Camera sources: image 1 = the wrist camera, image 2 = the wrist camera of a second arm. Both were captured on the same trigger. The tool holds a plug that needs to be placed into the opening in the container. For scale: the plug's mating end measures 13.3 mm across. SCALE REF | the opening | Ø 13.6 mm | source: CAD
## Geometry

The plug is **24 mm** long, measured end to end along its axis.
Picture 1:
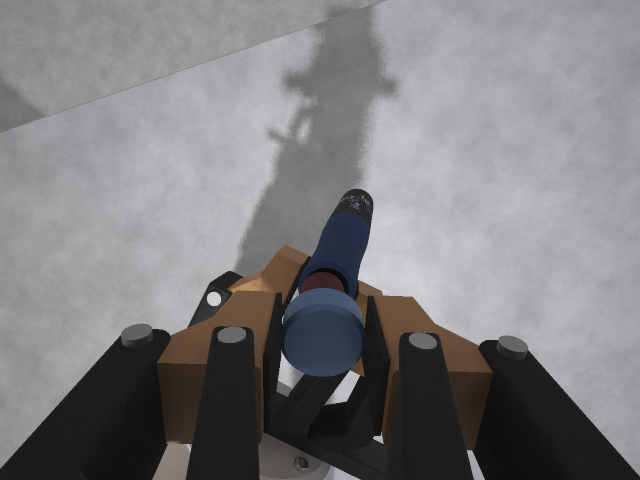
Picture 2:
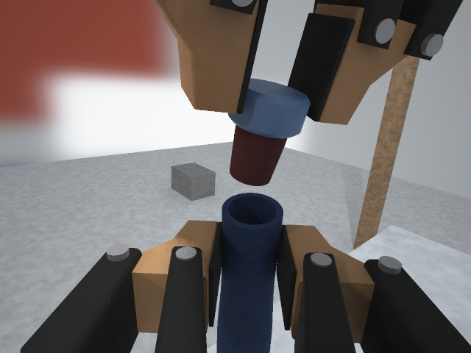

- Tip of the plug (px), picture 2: [250, 174]
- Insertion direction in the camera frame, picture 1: [0.14, -0.27, 0.95]
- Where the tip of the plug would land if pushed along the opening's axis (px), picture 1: [327, 278]
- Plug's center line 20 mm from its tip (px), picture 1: [323, 334]
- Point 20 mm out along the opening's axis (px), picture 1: [314, 321]
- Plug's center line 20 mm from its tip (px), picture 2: [269, 103]
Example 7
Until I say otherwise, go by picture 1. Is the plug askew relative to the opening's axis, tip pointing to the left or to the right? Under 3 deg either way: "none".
Left
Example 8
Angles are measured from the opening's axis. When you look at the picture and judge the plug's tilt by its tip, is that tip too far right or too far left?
The tip is too far left.
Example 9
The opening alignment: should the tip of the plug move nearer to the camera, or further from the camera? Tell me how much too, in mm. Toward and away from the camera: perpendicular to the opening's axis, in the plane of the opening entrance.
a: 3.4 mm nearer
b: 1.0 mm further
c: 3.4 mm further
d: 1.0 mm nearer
c
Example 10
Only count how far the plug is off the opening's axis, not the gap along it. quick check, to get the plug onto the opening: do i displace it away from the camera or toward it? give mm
away from the camera, 3.4 mm
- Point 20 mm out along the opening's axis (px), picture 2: [257, 142]
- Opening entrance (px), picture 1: [326, 289]
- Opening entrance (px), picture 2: [252, 209]
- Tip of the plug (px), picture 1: [322, 291]
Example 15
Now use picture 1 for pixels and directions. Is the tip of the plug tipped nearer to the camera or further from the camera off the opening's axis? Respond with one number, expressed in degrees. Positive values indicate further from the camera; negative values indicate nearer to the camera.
-1
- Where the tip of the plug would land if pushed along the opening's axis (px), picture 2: [248, 202]
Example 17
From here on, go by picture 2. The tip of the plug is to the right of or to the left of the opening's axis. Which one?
Left
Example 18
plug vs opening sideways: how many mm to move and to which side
1.3 mm, right
